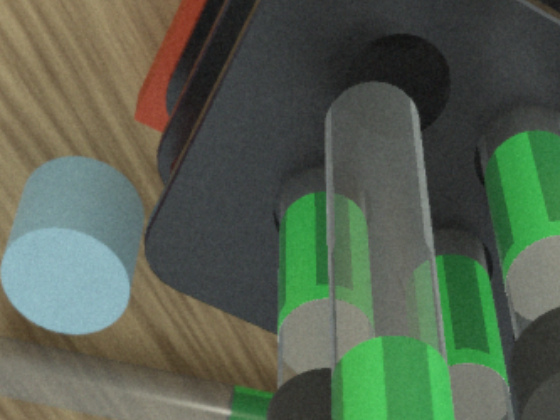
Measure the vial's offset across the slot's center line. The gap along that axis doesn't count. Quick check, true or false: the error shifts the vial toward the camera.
False
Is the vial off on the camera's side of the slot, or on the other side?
the other side
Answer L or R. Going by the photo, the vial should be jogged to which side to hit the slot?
R
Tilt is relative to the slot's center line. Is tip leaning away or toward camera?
toward
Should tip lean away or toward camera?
away
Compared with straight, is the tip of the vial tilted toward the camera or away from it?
The tip is tilted 3° toward the camera.
